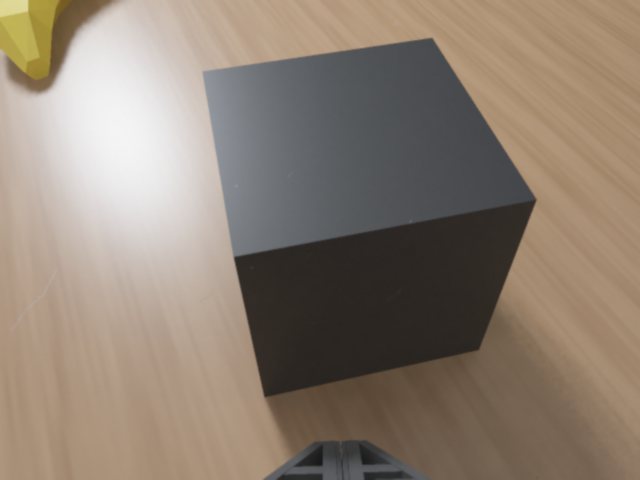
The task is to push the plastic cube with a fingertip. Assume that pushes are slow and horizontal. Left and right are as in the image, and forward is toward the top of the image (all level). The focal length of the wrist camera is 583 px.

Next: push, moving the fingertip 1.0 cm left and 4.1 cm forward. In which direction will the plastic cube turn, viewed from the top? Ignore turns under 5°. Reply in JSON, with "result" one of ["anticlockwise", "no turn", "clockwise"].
{"result": "clockwise"}

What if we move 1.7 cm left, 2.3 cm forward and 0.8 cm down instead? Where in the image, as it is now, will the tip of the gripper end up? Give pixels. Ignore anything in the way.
[264, 369]

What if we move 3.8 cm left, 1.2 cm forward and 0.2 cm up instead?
[149, 398]

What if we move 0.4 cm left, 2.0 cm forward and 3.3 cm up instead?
[317, 272]
